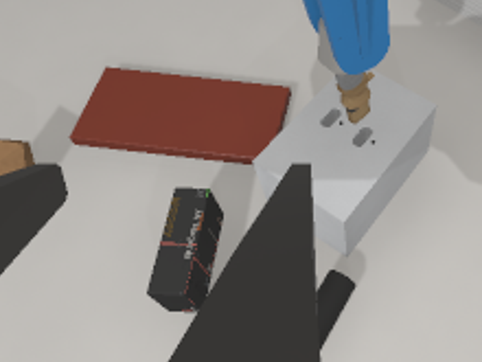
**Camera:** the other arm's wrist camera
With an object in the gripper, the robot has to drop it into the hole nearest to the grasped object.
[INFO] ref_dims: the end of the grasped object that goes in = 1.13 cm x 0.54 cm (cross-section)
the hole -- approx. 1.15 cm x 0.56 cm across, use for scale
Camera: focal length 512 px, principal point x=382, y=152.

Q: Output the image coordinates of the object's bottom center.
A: x=359, y=114

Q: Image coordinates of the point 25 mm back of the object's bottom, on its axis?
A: x=352, y=80

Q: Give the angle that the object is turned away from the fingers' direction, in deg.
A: 0.0°

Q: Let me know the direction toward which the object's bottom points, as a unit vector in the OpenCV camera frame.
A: [0.08, 0.50, 0.86]

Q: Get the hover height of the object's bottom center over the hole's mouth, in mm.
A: 9.1 mm

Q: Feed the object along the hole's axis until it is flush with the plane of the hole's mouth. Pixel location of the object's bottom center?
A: x=359, y=126

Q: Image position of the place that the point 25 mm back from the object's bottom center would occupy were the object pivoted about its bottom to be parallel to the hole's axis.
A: x=358, y=79

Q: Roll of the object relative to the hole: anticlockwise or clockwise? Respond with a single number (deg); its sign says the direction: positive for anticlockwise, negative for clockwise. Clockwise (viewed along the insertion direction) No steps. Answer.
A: -11.0

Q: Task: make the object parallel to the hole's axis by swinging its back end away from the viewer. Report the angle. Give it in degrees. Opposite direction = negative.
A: 1.2

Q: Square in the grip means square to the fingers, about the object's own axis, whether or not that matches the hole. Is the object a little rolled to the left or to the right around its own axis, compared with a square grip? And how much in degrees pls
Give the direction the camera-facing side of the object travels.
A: right, 15.9°

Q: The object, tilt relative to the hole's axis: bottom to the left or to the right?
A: right

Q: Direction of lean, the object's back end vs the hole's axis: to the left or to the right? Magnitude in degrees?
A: left, 6.0°

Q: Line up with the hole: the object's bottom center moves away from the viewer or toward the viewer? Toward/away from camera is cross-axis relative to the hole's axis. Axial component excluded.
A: toward

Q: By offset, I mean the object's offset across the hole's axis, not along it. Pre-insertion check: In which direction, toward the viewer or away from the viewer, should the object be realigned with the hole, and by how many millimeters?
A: Toward the viewer, 5.5 mm

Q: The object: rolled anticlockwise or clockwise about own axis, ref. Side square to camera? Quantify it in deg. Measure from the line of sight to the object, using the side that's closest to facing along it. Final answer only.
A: anticlockwise, 33.5°
